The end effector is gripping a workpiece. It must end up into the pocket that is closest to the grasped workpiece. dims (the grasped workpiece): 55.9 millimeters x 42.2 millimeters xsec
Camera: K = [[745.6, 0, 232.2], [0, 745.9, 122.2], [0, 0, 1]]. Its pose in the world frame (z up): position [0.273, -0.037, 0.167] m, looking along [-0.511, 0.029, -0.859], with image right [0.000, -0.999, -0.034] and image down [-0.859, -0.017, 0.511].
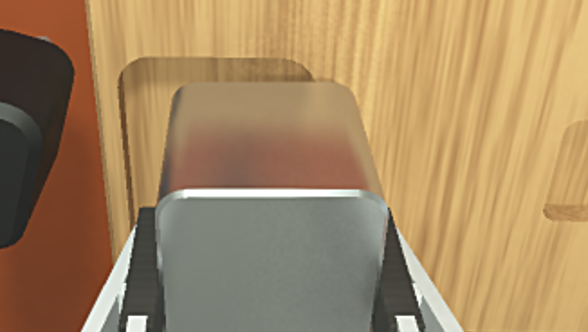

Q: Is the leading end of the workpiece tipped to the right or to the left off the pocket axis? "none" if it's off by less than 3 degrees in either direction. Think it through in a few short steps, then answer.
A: Leading end at [261, 182]
30 mm back along its center line: [266, 265]
If it were straight, that would be at [261, 265]
The difference has a component of 4.8 px to the right
At about 4.79 px/mm, that's 4.8 / 4.79 = 1.0 mm
Its tail end leans asin(1.0 / 30) = 2° that way, so its leading end points to the left
=> none

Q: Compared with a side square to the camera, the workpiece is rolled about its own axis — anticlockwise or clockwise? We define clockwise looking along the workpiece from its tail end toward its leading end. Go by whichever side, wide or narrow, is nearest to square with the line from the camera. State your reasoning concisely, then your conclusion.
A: Across its leading end, its midline runs from [178, 182] to [344, 182]
Square to the camera, that would run from [179, 187] to [344, 178]
So it's rolled about 4° clockwise
=> clockwise

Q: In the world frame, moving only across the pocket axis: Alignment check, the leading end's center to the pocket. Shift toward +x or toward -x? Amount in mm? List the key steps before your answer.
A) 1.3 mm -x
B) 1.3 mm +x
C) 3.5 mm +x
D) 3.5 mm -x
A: Move to the right ≈ -11.2 mm, along [-0.03, -1.00, 0.00]
Move further from the camera ≈ 1.6 mm, along [-1.00, 0.03, 0.00]
x: -11.2 × -0.03 + 1.6 × -1.0 = -1.3 mm
=> A

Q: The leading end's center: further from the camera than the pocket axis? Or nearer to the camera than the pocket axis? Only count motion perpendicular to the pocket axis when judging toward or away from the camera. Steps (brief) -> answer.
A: Leading end at [261, 182], pocket at [217, 166]
Gap along the axis ≈ 8.6 mm
Pushed straight in, it lands at [261, 162]
Its miss has a component of 5.4 px nearer to the camera
Scale that way ≈ 3.27 px/mm
Offset = 5.4 / 3.27 = 1.7 mm
=> nearer

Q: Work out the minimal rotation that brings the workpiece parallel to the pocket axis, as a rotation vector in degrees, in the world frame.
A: [-2, 0, 0]

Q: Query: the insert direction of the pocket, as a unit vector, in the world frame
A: [0.00, 0.00, -1.00]

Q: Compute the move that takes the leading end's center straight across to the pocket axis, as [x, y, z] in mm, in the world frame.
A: [-1.3, 11.2, 0.0]
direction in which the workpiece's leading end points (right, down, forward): [0.00, -0.51, 0.86]
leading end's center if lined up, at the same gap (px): [215, 185]
